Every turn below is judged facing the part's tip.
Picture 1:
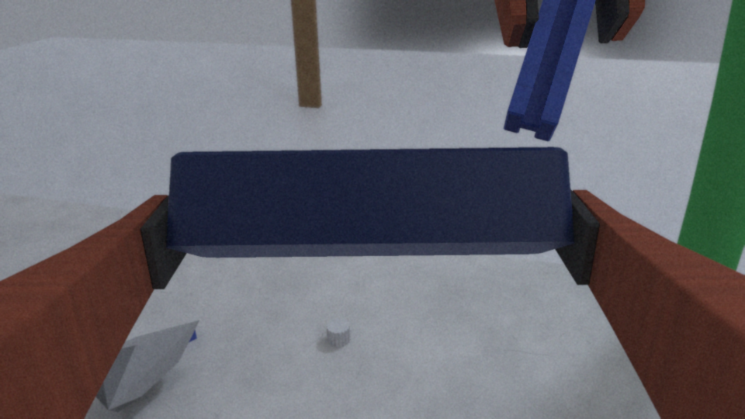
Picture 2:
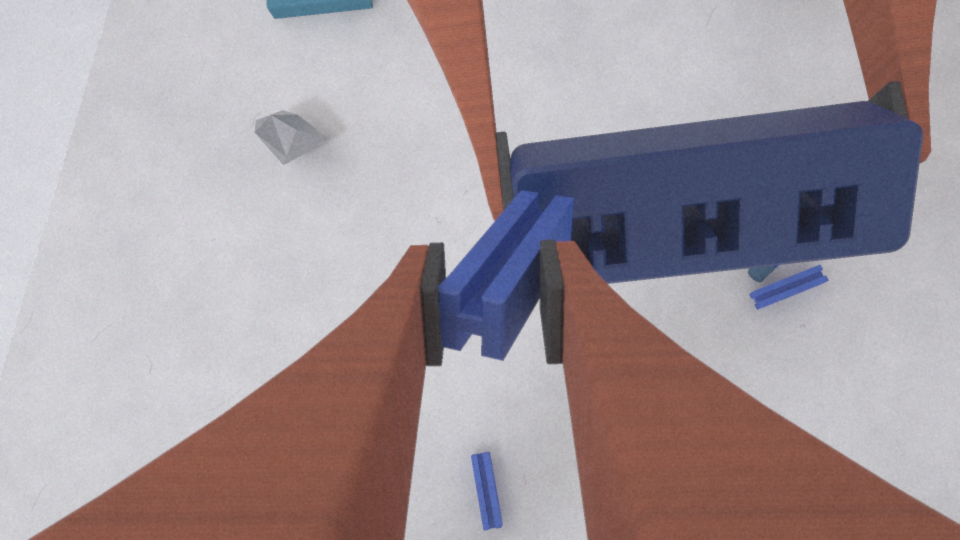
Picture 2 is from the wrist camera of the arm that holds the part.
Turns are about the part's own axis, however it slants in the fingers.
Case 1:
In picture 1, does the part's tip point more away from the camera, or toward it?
Toward
